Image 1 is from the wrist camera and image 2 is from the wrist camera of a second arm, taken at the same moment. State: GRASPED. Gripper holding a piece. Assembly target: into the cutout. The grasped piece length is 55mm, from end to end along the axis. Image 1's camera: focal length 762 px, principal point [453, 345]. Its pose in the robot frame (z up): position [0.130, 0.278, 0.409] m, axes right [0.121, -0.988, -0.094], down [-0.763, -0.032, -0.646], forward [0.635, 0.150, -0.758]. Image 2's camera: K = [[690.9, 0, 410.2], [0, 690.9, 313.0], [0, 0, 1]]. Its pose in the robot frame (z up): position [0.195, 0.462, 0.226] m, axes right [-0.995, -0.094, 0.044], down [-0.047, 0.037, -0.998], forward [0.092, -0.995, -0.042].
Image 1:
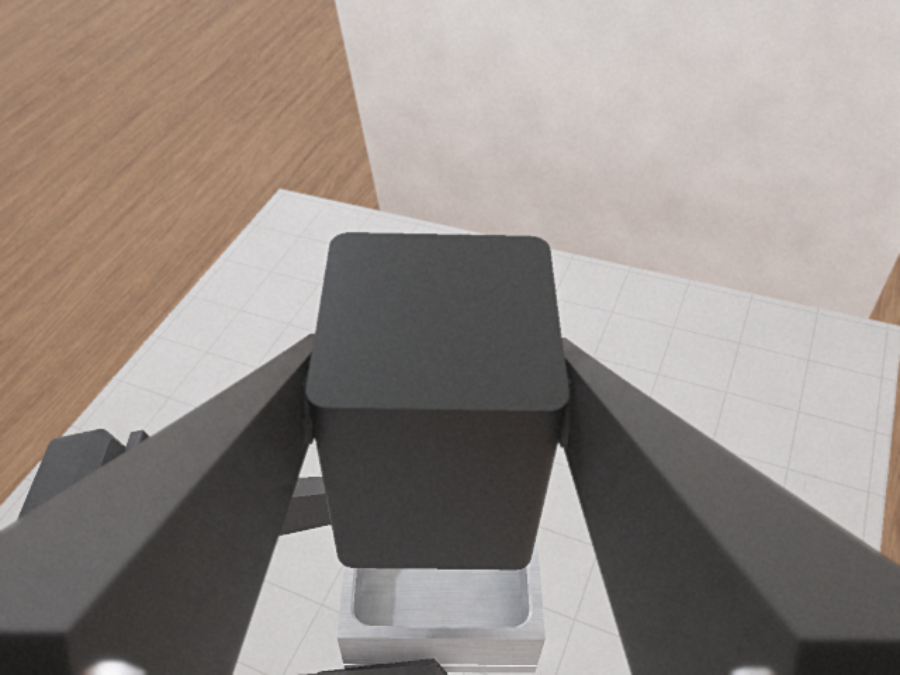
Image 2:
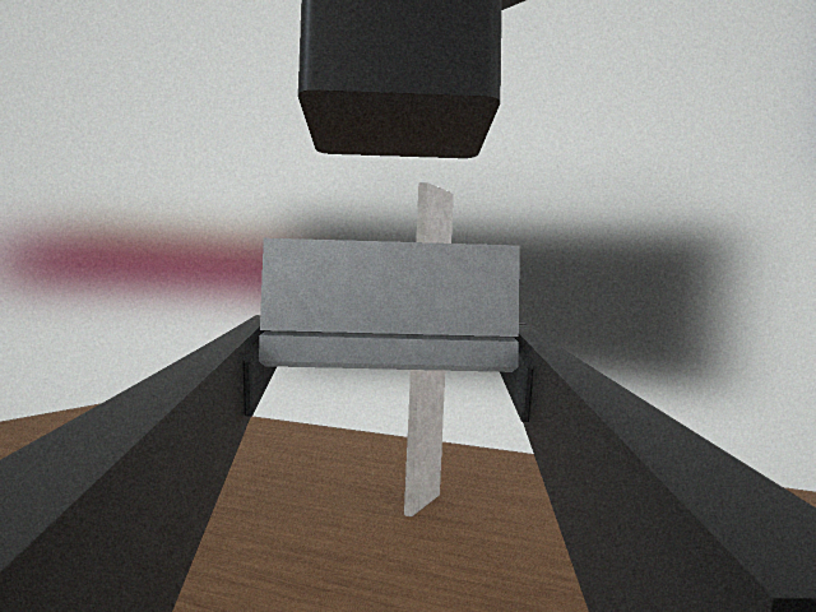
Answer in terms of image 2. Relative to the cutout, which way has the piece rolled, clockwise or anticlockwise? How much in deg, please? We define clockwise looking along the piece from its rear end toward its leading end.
0.0°

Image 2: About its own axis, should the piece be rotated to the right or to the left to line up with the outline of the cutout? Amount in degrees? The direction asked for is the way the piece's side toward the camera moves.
0.0°

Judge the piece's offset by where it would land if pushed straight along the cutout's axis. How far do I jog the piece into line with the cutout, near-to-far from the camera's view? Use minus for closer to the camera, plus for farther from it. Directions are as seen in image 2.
+1.8 mm

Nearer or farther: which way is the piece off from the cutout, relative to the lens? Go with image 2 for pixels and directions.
Nearer

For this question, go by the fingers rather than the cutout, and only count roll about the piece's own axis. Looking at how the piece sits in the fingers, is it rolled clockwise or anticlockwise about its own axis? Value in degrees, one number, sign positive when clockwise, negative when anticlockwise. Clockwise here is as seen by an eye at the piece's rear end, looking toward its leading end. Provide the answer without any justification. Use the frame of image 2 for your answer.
0.0

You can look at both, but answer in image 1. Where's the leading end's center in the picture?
[435, 483]

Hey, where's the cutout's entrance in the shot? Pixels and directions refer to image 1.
[442, 542]

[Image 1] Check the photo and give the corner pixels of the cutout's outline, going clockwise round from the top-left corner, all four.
[365, 470], [520, 472], [530, 625], [351, 624]

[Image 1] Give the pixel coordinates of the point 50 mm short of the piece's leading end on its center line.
[438, 331]

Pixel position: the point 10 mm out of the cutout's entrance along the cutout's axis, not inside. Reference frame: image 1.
[442, 523]

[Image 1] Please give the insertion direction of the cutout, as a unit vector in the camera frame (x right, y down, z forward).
[-0.02, 0.66, 0.75]

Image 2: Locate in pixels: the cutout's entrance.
[391, 261]

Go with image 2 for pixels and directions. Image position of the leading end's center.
[398, 128]

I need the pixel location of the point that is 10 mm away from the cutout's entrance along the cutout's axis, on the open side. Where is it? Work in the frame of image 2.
[392, 216]

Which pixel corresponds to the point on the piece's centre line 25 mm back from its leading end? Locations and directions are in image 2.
[401, 21]

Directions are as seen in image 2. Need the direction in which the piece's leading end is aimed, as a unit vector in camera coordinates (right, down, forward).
[-0.02, 1.00, -0.08]

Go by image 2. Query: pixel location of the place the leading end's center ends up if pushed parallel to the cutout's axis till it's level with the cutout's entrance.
[394, 259]

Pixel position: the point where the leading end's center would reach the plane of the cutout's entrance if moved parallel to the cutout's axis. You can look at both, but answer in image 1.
[435, 545]

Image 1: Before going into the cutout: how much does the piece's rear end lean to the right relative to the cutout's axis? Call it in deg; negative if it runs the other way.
0.2
